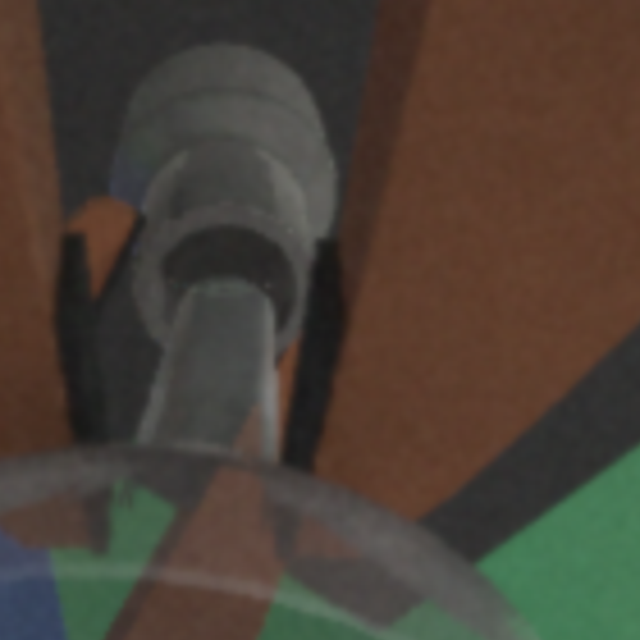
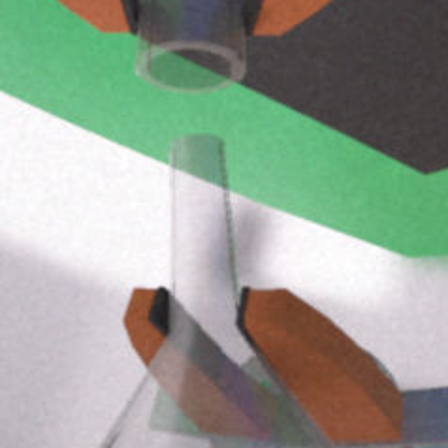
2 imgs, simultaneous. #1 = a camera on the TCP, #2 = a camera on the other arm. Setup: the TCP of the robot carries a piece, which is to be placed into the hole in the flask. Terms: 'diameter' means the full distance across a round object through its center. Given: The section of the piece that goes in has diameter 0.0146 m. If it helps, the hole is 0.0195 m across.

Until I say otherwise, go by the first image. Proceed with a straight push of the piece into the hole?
No. Swing the piece's rear end 4° right, pivoting on its tip. Move the piece 4 mm away from the camera. Then slide it straight in.
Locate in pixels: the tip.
[225, 319]
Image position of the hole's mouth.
[225, 290]
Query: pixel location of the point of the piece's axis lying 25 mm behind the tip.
[210, 424]
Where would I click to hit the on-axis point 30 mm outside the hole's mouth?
[228, 401]
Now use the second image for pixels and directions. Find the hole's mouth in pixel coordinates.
[190, 70]
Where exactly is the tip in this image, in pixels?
[196, 143]
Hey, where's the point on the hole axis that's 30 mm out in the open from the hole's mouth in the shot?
[186, 202]
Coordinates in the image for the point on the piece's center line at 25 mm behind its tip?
[202, 258]
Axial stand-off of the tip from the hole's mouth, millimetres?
16 mm
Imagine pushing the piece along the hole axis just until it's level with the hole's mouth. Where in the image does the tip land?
[197, 77]
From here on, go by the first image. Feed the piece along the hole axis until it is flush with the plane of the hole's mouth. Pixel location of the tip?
[224, 267]
